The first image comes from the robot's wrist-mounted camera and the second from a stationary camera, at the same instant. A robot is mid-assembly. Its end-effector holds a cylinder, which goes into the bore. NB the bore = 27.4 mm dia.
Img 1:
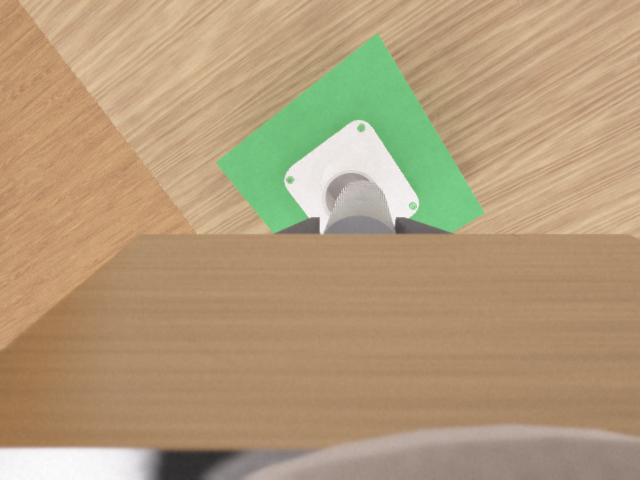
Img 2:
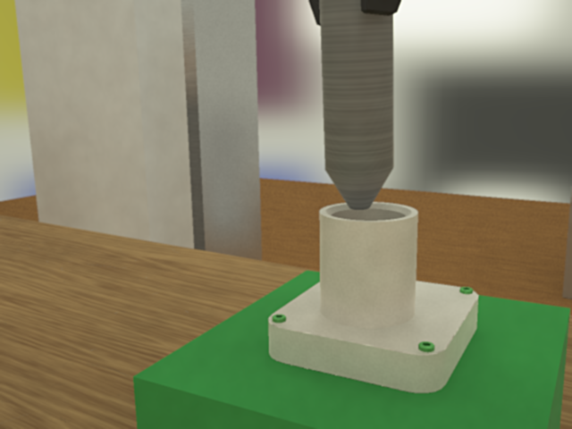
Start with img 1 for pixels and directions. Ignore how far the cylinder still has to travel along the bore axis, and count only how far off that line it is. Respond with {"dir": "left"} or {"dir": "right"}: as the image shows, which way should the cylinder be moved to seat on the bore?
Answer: {"dir": "left"}
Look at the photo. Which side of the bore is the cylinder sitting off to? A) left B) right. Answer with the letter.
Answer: B
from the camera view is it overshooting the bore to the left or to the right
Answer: to the right
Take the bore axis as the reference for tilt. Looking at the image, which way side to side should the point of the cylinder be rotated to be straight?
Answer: Left
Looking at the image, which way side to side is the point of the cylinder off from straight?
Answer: Right
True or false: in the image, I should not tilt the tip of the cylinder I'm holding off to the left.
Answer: False
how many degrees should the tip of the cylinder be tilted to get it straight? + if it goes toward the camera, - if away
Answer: +4°
